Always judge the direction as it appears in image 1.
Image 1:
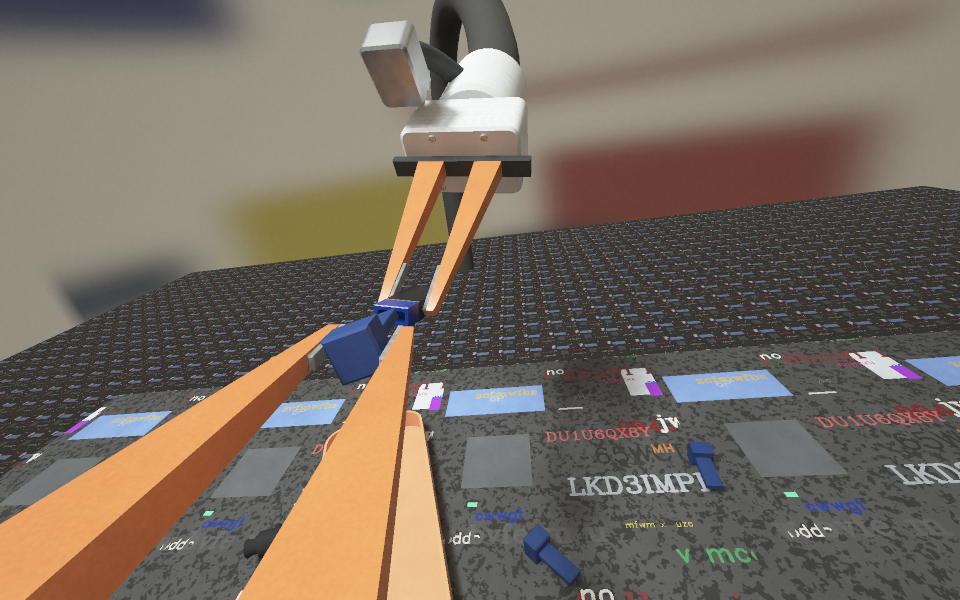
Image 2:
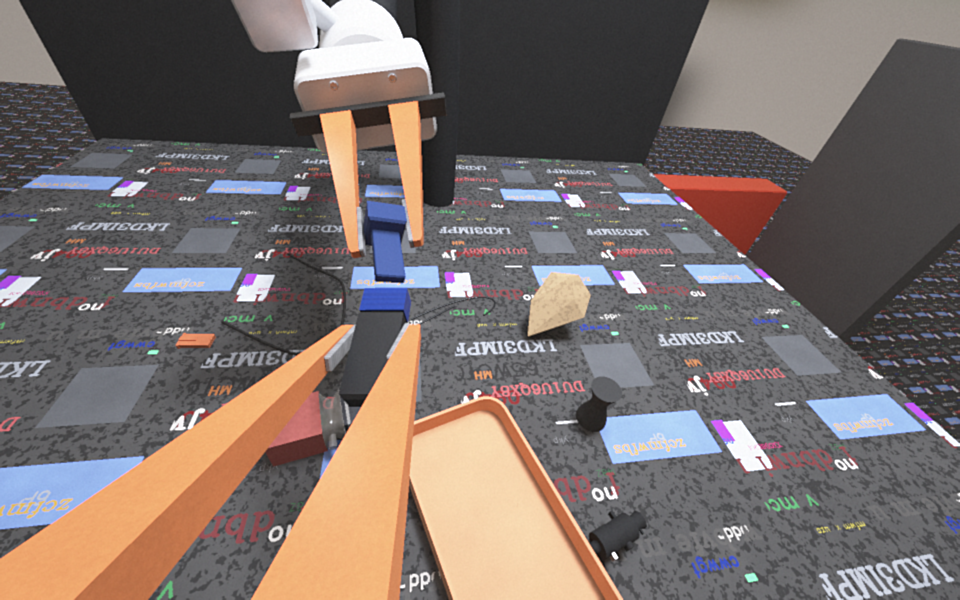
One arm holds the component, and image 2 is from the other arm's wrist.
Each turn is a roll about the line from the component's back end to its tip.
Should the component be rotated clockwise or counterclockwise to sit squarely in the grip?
Clockwise
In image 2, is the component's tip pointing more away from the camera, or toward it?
Toward
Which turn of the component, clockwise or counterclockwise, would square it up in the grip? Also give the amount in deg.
22° clockwise
